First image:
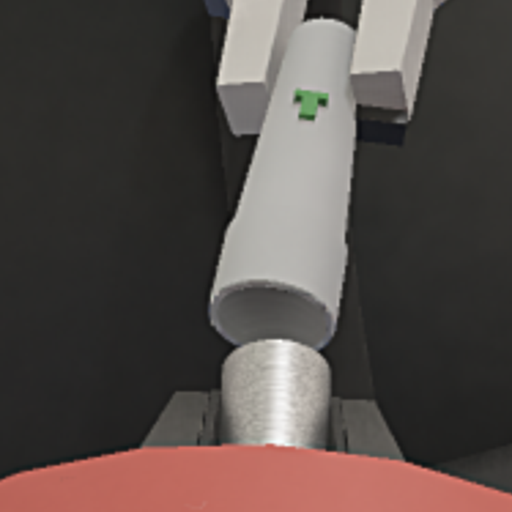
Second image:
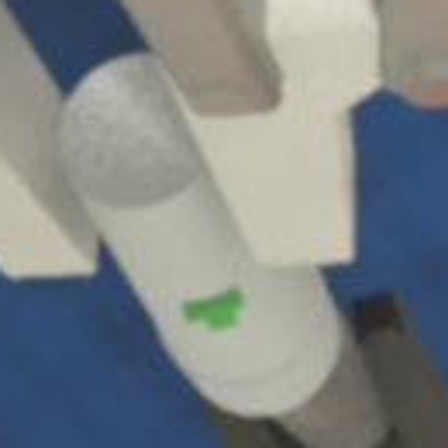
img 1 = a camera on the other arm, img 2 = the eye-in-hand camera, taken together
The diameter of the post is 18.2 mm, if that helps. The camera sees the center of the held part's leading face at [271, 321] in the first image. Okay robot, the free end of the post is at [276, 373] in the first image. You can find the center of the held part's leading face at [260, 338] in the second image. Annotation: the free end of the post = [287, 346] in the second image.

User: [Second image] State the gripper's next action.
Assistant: Tilt the held part's rear end 8° left, pivoting on its leading end. Shift the held part 1 mm right and 2 mm up in the image. Then push it straight on.
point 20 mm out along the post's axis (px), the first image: [280, 285]
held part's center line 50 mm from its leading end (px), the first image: [312, 117]
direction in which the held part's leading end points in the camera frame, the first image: [-0.16, 0.84, -0.52]
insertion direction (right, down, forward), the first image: [-0.05, 0.81, -0.58]
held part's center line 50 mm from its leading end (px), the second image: [182, 206]
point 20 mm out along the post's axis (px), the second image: [245, 301]
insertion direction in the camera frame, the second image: [0.08, 0.40, 0.91]
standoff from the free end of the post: 10 mm
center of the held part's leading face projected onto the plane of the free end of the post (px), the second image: [281, 359]
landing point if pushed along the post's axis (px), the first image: [268, 367]
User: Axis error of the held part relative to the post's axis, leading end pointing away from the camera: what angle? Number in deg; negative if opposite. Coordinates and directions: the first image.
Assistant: 4
